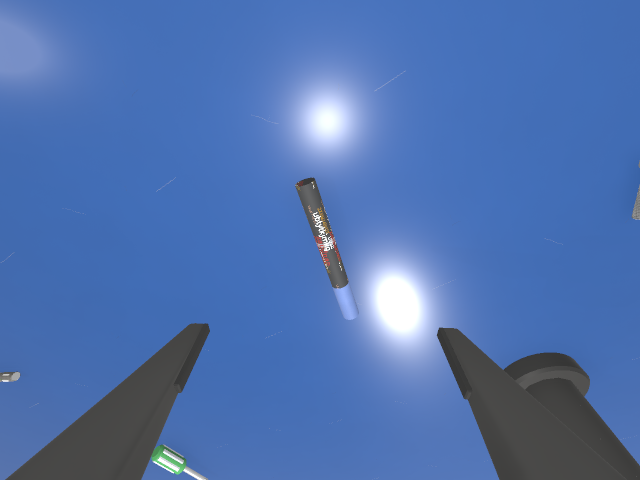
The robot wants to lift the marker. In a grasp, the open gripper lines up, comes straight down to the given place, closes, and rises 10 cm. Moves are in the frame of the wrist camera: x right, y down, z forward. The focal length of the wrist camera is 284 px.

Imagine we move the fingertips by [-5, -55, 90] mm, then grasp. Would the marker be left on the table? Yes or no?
Yes

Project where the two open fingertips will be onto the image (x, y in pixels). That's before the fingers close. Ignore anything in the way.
[247, 221] and [383, 223]

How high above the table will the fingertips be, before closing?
15 mm

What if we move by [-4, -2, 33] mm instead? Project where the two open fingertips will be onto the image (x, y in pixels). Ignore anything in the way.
[224, 306] and [406, 310]

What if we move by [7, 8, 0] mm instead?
[223, 344] and [451, 348]
